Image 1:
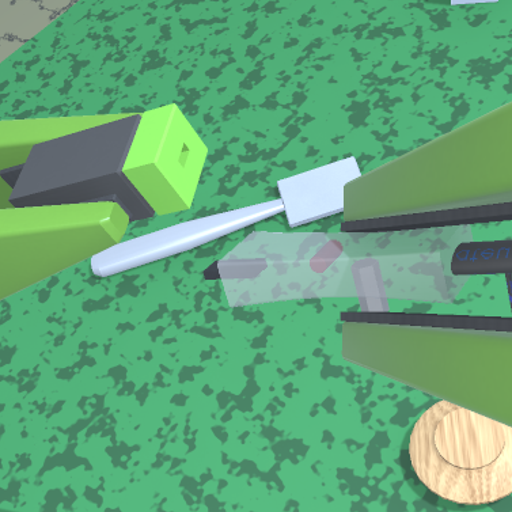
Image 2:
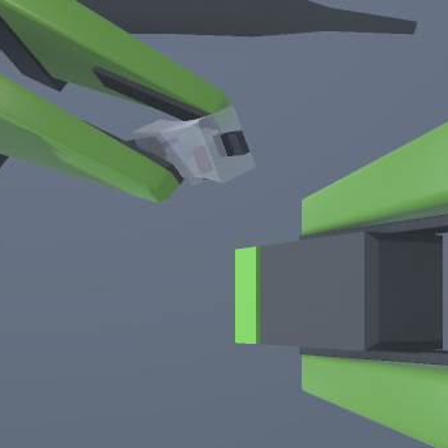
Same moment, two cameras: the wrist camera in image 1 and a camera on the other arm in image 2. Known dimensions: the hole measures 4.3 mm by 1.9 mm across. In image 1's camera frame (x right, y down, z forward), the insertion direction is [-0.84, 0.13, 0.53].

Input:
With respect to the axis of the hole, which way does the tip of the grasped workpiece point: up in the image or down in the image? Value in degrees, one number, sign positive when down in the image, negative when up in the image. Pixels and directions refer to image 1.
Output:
-6
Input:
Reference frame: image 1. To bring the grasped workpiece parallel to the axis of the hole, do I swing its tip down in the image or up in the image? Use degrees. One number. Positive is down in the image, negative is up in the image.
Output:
+6
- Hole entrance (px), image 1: (183, 155)
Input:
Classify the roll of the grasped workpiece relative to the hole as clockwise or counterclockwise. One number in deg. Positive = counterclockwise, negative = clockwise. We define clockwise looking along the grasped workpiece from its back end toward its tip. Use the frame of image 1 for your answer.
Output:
-27
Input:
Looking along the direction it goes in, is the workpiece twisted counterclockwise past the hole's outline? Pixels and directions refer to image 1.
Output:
No.
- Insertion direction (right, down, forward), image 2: [0.41, 0.00, -0.91]
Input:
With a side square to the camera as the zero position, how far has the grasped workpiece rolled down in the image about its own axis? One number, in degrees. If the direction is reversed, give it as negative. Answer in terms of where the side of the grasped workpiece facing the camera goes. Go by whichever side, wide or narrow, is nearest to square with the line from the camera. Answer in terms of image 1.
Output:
+24
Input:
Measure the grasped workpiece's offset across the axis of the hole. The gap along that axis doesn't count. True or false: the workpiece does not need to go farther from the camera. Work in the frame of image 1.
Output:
False
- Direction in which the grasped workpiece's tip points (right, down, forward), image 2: [0.39, 0.13, -0.91]
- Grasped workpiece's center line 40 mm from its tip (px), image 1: (473, 258)
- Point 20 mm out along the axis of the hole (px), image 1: (288, 128)
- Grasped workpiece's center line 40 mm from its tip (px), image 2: (154, 152)
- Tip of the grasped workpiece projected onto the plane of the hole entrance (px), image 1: (150, 280)
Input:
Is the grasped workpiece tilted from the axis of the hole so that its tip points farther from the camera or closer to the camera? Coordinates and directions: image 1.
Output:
Farther
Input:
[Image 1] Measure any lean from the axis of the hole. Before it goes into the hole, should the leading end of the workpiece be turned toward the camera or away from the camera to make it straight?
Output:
toward
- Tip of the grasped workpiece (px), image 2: (242, 142)
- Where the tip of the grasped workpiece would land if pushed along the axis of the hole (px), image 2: (276, 130)
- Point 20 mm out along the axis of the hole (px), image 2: (209, 298)
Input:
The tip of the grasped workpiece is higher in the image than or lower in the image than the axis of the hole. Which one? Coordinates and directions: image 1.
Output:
Lower
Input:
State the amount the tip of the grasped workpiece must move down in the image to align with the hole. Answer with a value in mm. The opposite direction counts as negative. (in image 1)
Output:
-18
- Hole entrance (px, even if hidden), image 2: (267, 296)
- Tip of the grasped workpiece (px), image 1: (210, 270)
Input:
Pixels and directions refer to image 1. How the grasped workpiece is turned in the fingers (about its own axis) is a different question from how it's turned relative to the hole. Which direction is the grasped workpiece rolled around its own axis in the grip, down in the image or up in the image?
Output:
Down
